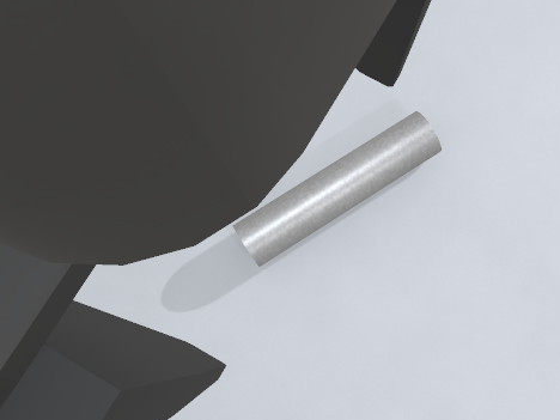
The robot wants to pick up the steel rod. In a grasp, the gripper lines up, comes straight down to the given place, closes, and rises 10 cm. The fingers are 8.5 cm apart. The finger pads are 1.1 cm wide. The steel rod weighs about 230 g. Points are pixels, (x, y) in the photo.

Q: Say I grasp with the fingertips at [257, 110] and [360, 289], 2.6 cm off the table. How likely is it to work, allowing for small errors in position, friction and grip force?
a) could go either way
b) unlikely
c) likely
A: b
